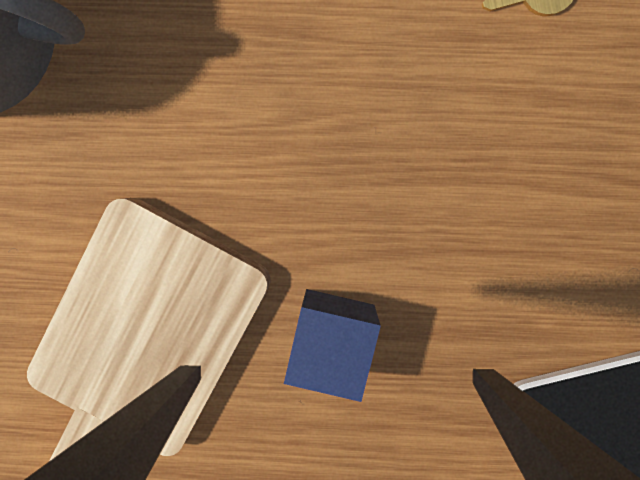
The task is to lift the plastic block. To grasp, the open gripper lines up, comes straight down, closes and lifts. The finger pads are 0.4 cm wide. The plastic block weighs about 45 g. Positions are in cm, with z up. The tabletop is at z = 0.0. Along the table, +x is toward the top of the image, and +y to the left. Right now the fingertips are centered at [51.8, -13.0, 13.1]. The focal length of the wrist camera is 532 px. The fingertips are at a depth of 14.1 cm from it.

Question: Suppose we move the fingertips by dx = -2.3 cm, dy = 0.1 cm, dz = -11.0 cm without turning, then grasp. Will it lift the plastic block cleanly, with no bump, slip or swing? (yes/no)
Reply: yes

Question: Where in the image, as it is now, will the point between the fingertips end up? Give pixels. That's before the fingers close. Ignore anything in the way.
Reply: [333, 335]
